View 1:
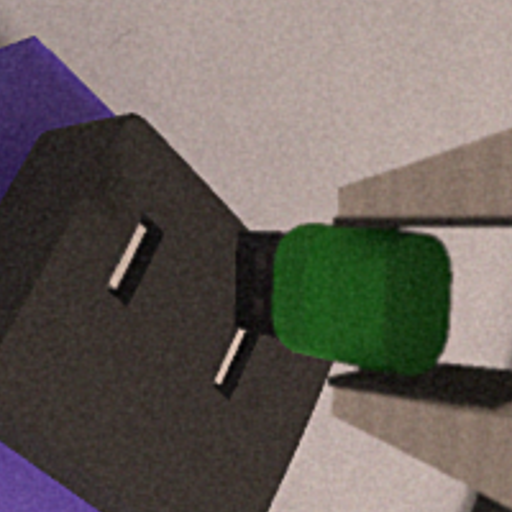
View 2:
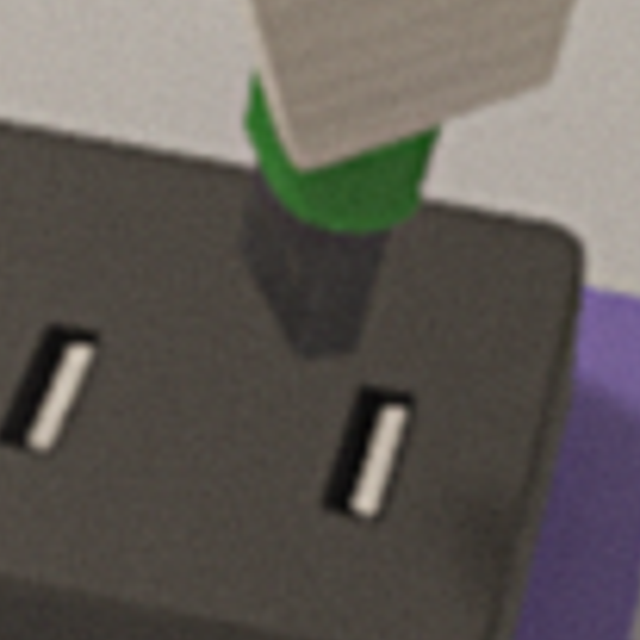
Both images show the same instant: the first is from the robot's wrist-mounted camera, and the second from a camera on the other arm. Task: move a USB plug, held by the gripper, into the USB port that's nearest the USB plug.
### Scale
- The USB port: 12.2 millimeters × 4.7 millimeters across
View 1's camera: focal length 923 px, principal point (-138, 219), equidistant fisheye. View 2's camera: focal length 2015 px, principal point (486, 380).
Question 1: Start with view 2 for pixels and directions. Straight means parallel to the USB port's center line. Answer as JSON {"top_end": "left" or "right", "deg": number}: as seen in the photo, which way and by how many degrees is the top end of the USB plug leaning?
{"top_end": "right", "deg": 13}
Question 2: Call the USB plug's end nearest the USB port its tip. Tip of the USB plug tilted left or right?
Left
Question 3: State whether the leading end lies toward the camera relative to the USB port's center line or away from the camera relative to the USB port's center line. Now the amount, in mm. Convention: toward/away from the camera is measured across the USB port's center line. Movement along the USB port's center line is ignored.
Away, 1.1 mm
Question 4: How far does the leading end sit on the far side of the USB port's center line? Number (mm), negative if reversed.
1.1
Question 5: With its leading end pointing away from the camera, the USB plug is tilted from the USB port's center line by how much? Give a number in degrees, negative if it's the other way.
-9
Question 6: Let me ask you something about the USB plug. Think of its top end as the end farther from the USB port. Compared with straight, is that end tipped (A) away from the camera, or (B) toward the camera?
A
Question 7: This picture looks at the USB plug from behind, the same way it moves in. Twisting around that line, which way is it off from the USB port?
Counterclockwise.
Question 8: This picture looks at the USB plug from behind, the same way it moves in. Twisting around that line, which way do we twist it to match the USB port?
Clockwise.
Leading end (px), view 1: (249, 279)
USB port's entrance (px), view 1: (136, 259)
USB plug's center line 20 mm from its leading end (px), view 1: (350, 294)
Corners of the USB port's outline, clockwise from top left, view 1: (144, 212), (165, 232), (127, 307), (105, 287)
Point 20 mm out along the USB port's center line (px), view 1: (246, 257)
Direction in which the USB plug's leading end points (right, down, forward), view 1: [-0.16, -0.02, 0.99]
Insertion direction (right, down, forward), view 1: [-0.42, 0.04, 0.91]
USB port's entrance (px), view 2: (368, 450)
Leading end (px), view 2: (294, 300)
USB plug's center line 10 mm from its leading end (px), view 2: (323, 188)
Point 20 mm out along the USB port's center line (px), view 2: (365, 279)
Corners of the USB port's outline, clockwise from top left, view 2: (358, 382), (418, 393), (379, 522), (316, 510)
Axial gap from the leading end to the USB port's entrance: 16.7 mm
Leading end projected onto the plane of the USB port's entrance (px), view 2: (303, 441)
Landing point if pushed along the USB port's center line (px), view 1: (159, 278)
